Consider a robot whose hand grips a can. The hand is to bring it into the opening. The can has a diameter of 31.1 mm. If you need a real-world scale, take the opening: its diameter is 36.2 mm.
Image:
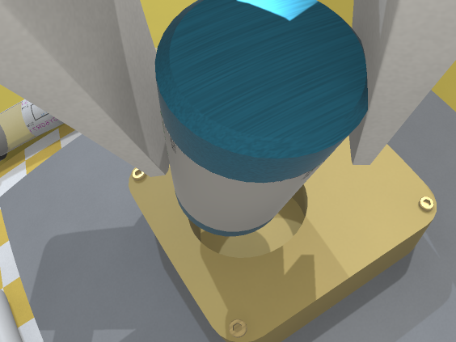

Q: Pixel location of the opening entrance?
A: (246, 202)
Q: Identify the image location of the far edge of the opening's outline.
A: (235, 157)
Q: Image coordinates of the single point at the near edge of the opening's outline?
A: (260, 255)
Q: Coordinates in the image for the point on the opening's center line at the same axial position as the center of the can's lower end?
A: (242, 185)
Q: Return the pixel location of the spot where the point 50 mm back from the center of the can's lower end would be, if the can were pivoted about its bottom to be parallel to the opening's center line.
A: (192, 35)
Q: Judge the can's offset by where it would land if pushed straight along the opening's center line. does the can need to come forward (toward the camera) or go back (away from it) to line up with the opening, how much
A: forward, 1.8 mm
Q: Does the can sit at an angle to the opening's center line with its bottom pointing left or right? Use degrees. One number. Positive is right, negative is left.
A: -10
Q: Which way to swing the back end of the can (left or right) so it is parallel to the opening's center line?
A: left
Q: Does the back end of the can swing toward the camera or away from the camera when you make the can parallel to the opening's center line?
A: away
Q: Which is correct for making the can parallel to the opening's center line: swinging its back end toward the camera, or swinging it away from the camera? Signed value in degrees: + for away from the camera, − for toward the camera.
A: 19
